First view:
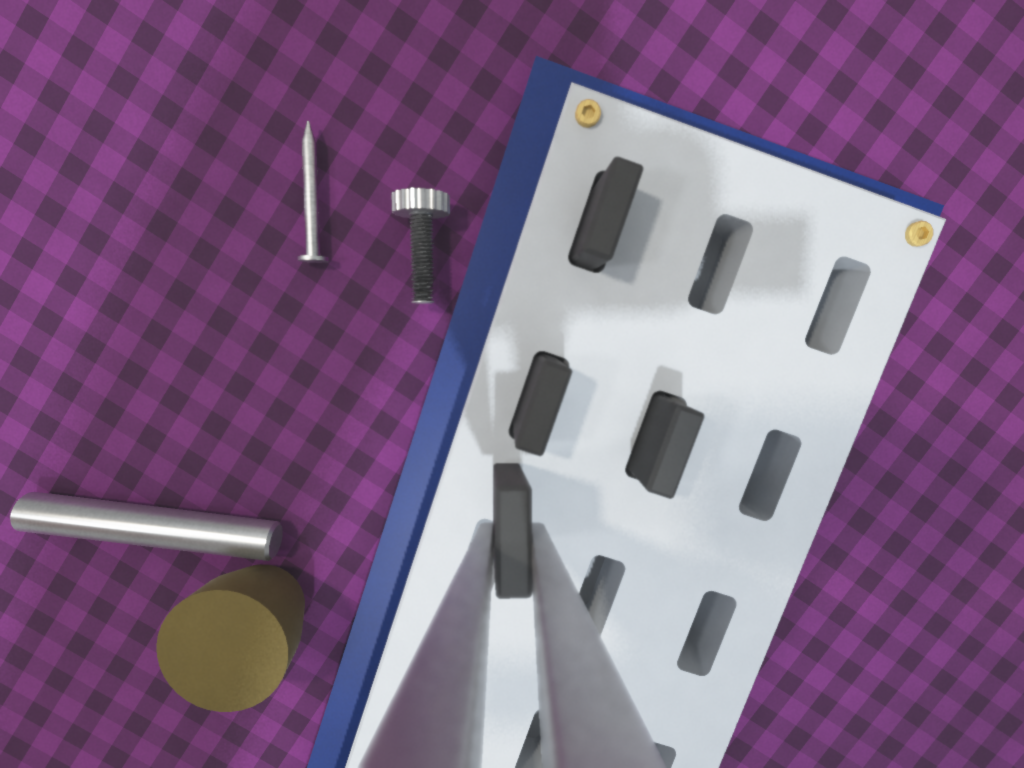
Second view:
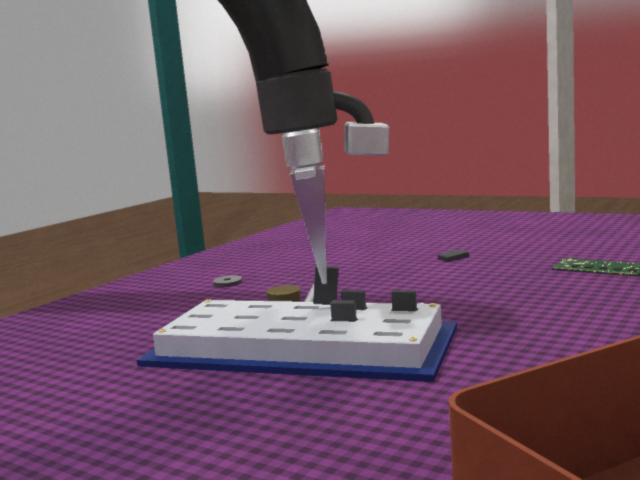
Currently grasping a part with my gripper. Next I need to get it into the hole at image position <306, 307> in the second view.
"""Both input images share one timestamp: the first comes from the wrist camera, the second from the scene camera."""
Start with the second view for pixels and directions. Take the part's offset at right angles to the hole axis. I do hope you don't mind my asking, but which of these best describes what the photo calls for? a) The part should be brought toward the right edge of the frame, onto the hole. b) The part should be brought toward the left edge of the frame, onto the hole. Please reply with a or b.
b
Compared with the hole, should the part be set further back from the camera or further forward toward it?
Further back
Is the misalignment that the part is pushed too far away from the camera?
No
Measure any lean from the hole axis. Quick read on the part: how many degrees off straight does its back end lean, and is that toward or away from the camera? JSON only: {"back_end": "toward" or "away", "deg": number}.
{"back_end": "toward", "deg": 2.1}
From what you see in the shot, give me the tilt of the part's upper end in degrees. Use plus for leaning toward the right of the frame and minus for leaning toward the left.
7.9°
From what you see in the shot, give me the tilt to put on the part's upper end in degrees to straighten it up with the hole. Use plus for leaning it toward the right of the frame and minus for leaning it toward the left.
-7.9°
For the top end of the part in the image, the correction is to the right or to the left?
left
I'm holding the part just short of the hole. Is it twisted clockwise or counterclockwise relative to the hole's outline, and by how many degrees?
Counterclockwise, 18.6 degrees.
